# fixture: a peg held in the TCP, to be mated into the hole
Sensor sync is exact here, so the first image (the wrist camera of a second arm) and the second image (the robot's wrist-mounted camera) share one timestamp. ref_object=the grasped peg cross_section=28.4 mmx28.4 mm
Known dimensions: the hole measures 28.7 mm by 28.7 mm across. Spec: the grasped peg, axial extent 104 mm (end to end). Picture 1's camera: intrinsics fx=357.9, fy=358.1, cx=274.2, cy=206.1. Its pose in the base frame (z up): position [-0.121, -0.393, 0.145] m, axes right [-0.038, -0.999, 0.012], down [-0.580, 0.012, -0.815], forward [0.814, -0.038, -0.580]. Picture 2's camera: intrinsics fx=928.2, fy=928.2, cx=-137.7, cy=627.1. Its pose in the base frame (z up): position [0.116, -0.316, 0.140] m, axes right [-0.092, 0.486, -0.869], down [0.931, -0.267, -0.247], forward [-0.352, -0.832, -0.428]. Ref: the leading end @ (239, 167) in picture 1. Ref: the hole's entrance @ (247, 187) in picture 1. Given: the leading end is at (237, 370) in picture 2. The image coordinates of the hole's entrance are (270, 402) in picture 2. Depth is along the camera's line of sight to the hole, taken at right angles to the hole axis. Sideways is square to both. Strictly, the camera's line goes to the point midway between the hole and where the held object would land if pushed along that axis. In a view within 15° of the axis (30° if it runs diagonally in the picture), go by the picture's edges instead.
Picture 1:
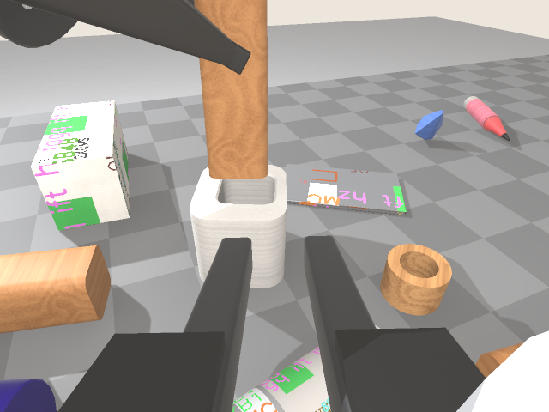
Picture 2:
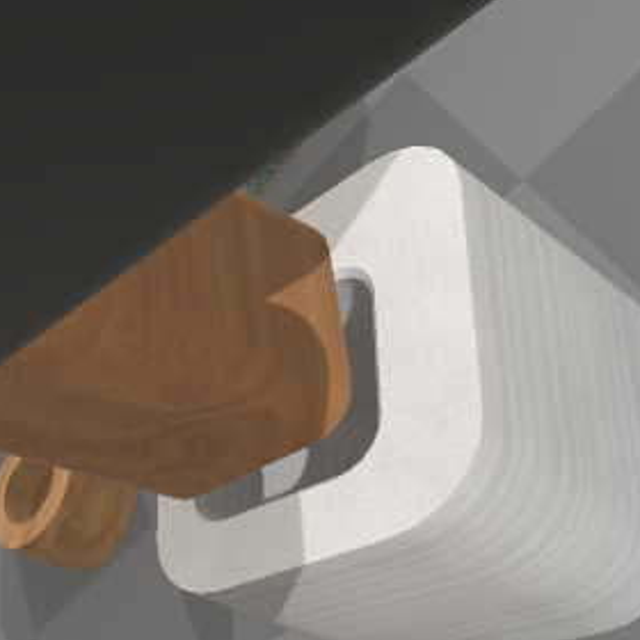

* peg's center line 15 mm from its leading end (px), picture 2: (152, 338)

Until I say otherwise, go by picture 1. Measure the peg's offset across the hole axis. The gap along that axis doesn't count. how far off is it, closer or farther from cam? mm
farther, 1.8 mm
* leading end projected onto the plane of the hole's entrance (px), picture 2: (294, 400)

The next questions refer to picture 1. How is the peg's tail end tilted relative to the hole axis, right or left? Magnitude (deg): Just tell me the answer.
0.3° right
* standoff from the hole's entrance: 10.8 mm
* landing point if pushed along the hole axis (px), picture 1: (240, 185)
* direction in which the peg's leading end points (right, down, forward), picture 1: [-0.01, 0.88, 0.47]

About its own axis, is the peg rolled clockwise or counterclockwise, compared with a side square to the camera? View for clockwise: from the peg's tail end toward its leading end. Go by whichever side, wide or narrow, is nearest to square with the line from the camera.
clockwise
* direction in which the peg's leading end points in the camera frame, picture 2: [0.87, 0.12, 0.47]

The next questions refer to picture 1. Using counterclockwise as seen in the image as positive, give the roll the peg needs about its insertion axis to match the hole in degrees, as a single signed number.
-1.6

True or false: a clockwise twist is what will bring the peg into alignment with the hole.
True
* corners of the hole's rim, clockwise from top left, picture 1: (223, 173), (275, 174), (274, 203), (215, 202)
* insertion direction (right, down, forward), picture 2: [0.87, 0.25, 0.43]
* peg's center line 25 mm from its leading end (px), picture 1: (237, 118)

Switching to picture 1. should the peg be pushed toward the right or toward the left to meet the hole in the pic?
toward the right
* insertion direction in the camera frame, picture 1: [-0.01, 0.81, 0.58]

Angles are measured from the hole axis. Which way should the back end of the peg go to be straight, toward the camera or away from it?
Toward the camera, by 7.5°.

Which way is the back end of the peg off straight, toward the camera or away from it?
Away from the camera, by 7.5°.
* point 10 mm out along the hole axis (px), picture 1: (246, 170)

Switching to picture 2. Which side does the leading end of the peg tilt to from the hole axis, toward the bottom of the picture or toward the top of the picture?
up

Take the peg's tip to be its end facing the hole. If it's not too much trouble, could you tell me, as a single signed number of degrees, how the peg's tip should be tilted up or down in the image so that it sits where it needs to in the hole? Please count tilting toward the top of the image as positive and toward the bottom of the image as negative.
-4.9°
